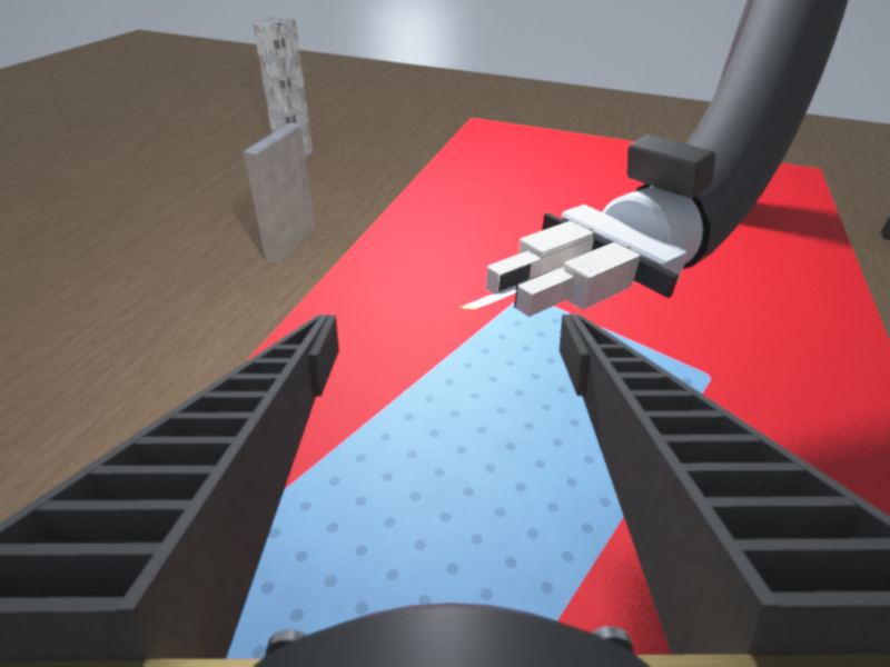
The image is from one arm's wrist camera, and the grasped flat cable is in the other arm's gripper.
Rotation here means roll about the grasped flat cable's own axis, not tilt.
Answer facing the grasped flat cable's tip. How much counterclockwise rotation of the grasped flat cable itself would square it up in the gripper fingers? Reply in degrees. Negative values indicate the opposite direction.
-26

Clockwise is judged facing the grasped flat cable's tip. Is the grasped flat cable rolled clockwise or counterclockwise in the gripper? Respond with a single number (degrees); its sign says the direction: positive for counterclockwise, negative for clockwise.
26

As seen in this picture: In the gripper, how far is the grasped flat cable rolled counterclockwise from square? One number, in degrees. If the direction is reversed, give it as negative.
26

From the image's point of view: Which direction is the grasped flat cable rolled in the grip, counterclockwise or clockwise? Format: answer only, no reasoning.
counterclockwise
